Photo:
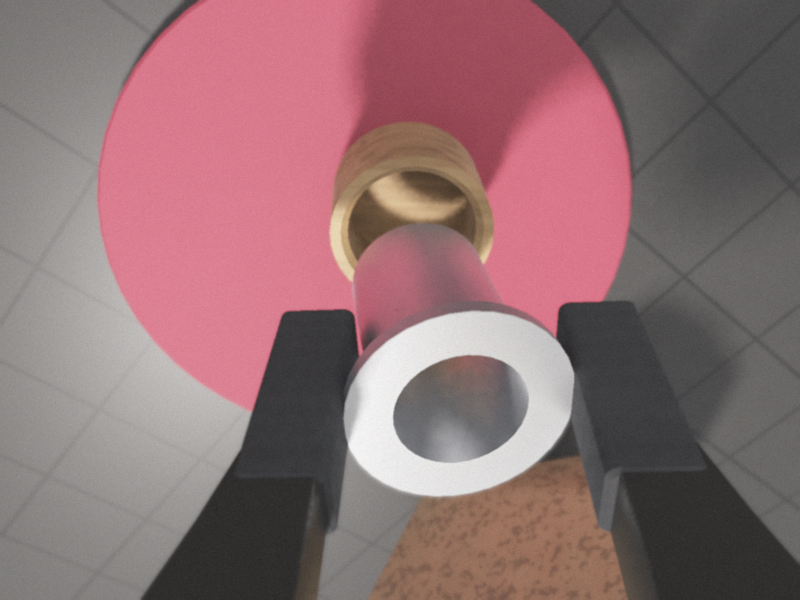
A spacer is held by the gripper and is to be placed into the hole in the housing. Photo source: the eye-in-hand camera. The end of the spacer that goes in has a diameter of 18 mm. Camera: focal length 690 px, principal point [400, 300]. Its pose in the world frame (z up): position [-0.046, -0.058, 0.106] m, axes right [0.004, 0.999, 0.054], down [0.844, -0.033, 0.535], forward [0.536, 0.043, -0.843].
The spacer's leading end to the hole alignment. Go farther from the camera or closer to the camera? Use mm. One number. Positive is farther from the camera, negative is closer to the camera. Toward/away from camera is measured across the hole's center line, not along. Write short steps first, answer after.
Leading end at [418, 283], hole at [412, 234]
Gap along the axis ≈ 7.6 mm
Pushed straight in, it lands at [414, 256]
Its miss has a component of 21.8 px farther from the camera
Scale that way ≈ 6.14 px/mm
Offset = 21.8 / 6.14 = 3.6 mm
=> -3.6

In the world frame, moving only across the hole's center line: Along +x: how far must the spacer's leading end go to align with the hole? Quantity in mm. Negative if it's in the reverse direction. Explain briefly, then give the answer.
Move right ≈ 0.3 mm, along [-0.14, 0.99, 0.00]
Move farther from the camera ≈ -3.6 mm, along [0.99, 0.14, 0.00]
x: 0.3 × -0.14 + -3.6 × 0.99 = -3.6 mm
=> -3.6

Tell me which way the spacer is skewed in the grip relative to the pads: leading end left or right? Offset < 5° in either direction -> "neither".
left

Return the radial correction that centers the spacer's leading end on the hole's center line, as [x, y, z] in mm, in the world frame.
[-3.6, -0.2, 0.0]

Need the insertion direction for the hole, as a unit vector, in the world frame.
[0.00, 0.00, -1.00]

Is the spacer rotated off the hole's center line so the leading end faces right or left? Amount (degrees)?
left, 5°

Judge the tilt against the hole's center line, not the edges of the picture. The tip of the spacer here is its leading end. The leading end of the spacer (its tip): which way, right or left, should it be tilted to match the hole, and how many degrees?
Right, 5°

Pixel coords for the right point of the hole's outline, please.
[476, 224]

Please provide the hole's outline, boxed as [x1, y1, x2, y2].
[347, 173, 477, 289]

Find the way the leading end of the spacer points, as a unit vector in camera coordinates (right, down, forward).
[-0.14, -0.51, 0.85]

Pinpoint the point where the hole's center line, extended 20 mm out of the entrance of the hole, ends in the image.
[424, 311]

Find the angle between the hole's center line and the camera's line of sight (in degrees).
27°

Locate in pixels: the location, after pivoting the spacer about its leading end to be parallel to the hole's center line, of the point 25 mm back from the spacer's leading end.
[436, 405]

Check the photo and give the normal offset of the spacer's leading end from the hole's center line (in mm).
3.6 mm
